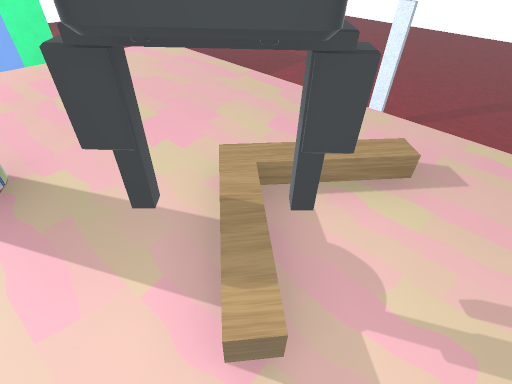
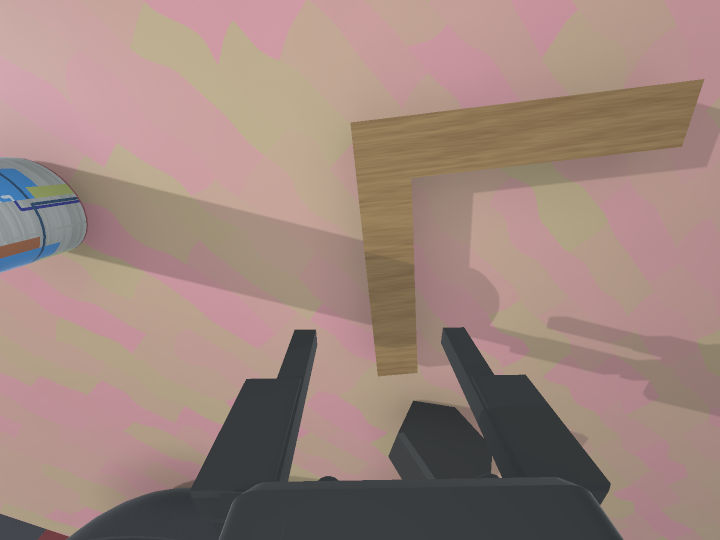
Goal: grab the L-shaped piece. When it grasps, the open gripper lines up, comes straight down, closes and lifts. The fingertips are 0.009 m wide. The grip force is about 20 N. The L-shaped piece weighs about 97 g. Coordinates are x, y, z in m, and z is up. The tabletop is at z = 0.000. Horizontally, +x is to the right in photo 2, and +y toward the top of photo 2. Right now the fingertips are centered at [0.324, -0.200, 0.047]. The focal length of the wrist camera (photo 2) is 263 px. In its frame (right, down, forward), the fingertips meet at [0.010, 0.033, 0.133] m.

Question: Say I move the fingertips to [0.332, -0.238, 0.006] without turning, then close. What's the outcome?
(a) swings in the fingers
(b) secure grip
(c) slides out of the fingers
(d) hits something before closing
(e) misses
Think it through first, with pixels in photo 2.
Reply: Open fingertips: [339, 343] and [428, 341]
Their height above the table: 0.006 m
Way in: clear.
The fingers overlap it by 0.016 m from their tips.
Width at the pads: 0.026 m
Once gripped, the pads press on it head-on.
Weight: about 97 g
Center of mass: [448, 210], 0.097 m horizontally from the middle of where it's gripped
The pads can hold that.
Answer: b
